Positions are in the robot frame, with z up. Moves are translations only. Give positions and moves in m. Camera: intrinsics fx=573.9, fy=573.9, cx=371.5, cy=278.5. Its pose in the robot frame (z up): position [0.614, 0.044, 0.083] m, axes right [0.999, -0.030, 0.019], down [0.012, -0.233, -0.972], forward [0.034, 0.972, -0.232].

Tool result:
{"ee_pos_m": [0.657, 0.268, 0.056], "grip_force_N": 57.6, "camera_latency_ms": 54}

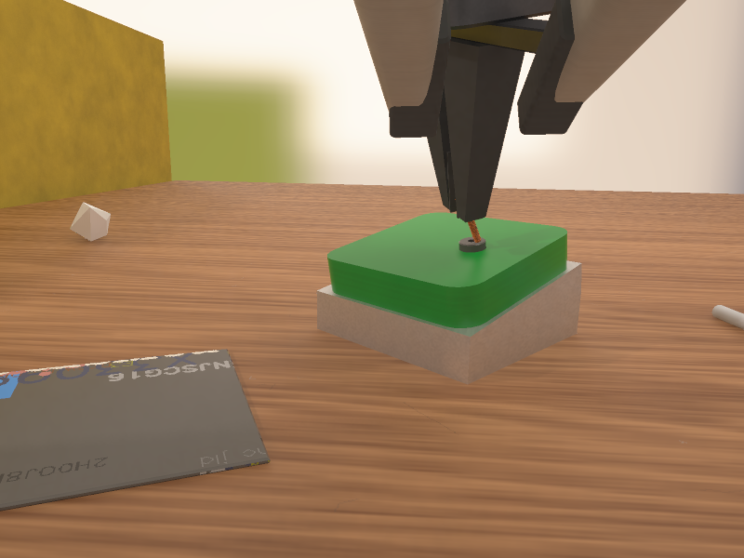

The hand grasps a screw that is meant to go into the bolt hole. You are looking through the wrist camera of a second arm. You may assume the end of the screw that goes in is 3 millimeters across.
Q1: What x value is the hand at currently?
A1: 0.657 m
